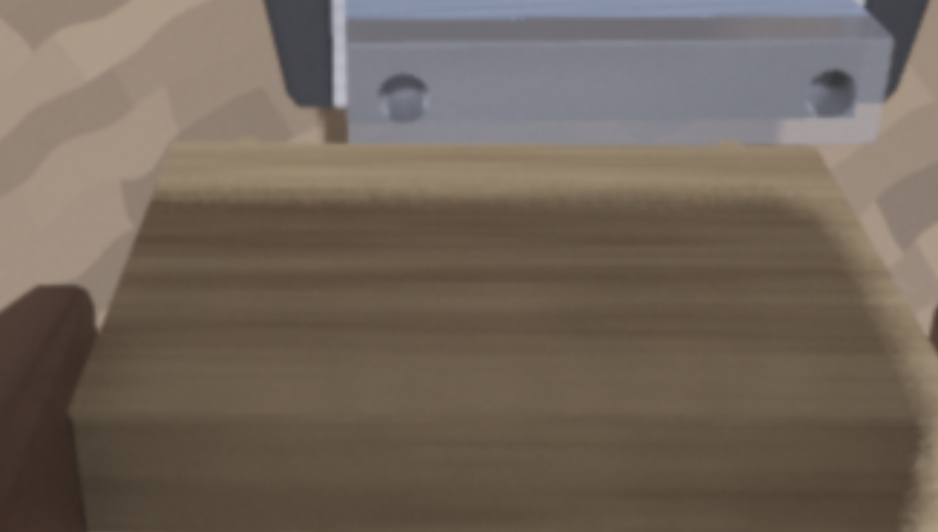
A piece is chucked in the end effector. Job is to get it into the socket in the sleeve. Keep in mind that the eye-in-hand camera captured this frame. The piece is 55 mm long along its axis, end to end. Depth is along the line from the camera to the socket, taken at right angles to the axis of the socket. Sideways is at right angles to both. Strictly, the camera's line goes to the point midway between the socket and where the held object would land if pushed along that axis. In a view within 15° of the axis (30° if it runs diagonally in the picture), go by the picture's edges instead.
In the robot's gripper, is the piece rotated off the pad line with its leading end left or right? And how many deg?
0°

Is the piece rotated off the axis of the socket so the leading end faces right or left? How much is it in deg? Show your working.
Leading end at (489, 159)
50 mm back along its center line: (514, 440)
If it were straight, that would be at (551, 433)
The difference has a component of 37.4 px left
At about 14.34 px/mm, that's 37.4 / 14.34 = 2.6 mm
Its tail end leans asin(2.6 / 50) = 3° that way, so its leading end points right
Answer: Right, 3°

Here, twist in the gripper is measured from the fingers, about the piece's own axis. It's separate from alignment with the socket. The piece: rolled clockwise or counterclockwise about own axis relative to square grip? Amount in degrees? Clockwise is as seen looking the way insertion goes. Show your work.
Across its leading end, its midline runs from (228, 158) to (751, 161)
Square in the fingers, that would run from (228, 158) to (751, 161)
So it's rolled about 0°
Answer: 0°
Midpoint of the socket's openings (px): (618, 96)
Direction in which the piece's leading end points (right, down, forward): [0.01, -0.50, 0.86]
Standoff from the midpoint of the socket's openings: 16.7 mm
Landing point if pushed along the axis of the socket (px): (476, 100)
